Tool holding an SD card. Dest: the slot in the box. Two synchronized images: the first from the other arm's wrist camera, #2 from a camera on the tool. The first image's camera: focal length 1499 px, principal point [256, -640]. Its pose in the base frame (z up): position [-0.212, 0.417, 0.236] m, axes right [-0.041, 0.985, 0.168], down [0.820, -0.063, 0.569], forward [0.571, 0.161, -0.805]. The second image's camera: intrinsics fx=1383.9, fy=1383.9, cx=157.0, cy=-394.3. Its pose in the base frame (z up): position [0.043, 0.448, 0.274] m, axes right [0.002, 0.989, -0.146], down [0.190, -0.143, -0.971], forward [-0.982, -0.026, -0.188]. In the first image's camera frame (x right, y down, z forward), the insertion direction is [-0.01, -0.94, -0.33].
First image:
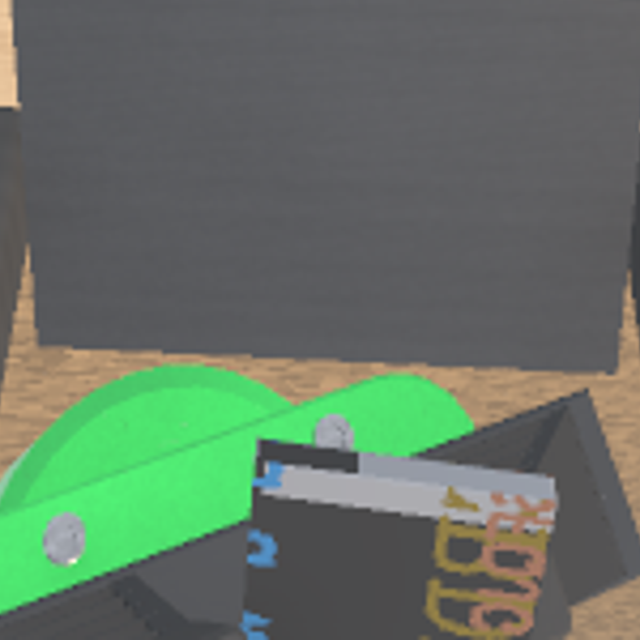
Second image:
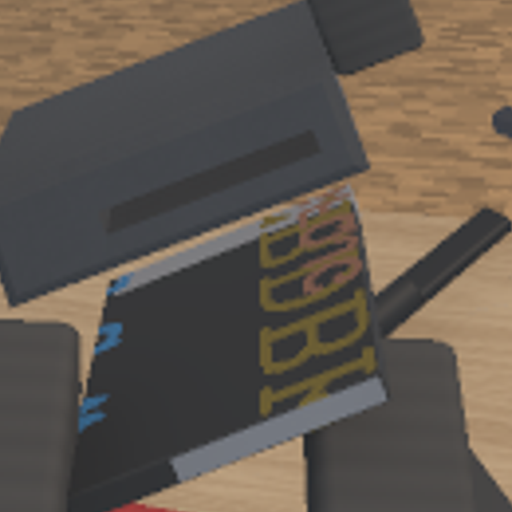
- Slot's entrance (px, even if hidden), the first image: [379, 289]
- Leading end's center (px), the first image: [404, 469]
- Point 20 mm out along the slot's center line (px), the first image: [374, 473]
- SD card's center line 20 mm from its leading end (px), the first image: [384, 618]
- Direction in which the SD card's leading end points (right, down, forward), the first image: [0.05, -0.92, -0.39]
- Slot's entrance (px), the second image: [209, 182]
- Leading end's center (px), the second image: [232, 242]
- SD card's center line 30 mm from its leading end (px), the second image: [225, 434]
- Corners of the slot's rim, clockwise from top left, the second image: [97, 212], [312, 129], [321, 152], [106, 235]
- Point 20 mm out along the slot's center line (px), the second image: [209, 255]
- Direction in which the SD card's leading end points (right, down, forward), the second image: [0.07, 0.01, 1.00]
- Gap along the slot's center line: 19 mm
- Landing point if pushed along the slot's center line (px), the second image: [229, 173]
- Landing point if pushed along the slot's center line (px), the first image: [411, 292]

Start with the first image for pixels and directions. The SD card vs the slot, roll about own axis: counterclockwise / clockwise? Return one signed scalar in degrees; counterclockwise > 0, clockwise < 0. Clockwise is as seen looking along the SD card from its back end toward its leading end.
2

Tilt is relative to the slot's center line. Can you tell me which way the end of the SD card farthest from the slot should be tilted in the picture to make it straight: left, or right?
Right

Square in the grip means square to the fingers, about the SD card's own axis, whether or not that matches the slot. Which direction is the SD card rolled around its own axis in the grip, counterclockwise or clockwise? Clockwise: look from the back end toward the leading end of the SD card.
Counterclockwise

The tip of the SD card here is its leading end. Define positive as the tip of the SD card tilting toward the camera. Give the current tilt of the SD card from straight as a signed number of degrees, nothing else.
3

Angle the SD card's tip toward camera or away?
away

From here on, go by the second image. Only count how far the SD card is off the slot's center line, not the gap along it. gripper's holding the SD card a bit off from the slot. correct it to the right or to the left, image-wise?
to the left
